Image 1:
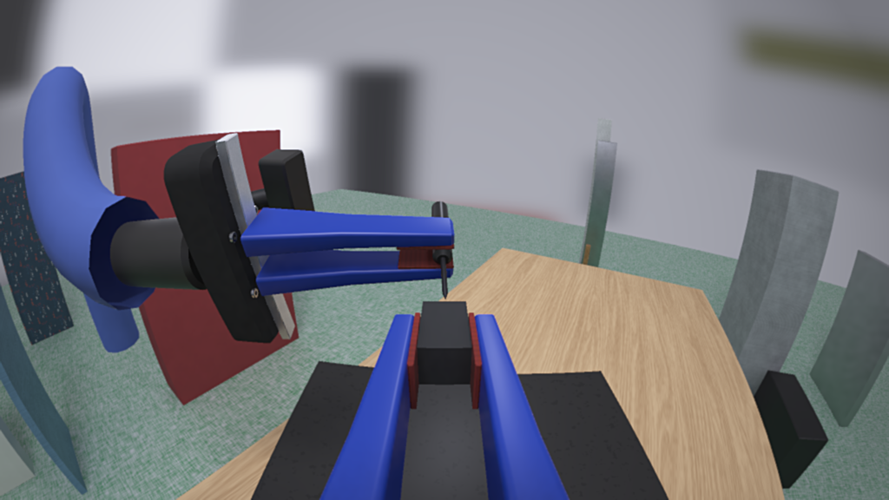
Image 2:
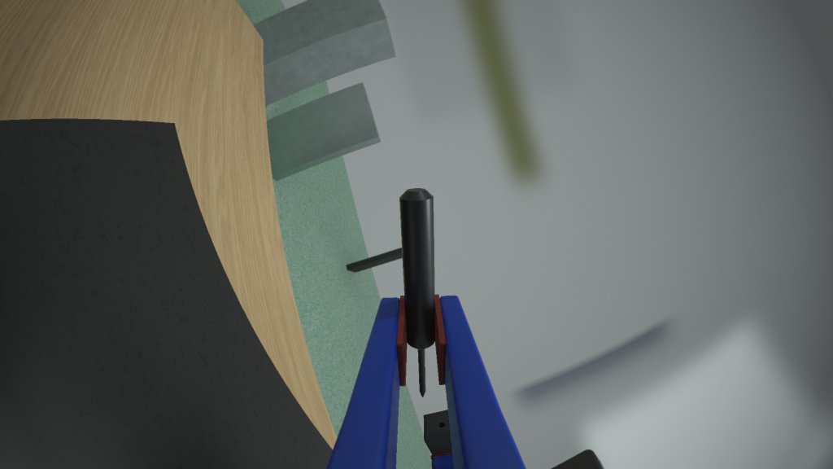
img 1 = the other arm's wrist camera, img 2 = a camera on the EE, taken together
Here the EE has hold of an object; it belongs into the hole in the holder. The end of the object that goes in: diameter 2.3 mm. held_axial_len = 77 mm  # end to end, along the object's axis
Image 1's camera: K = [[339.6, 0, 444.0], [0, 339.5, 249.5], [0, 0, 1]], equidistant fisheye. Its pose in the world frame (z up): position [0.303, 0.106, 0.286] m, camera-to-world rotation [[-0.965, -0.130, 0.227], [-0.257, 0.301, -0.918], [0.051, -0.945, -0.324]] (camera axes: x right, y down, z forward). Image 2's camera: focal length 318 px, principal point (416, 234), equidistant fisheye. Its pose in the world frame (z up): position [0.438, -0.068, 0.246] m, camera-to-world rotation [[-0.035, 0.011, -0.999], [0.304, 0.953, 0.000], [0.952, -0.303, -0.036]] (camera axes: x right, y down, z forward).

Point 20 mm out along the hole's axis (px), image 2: (427, 392)
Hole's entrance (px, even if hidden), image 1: (438, 312)
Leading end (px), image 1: (445, 299)
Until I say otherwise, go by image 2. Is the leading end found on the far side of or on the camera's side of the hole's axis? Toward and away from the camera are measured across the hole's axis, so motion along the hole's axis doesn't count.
Far side
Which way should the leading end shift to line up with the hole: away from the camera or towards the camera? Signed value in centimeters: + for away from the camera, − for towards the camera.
-0.33
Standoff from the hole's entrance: 1.57 cm
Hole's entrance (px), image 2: (441, 425)
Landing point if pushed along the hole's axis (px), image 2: (434, 422)
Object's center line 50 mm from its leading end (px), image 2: (419, 280)
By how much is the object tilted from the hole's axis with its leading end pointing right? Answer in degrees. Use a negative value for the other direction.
-15
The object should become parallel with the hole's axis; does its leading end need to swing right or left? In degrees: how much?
Right, 15°
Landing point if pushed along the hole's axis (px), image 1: (445, 319)
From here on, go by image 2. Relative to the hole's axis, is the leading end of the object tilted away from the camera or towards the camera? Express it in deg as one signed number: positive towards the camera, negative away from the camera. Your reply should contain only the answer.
-7
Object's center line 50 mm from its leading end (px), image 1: (441, 231)
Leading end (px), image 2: (422, 397)
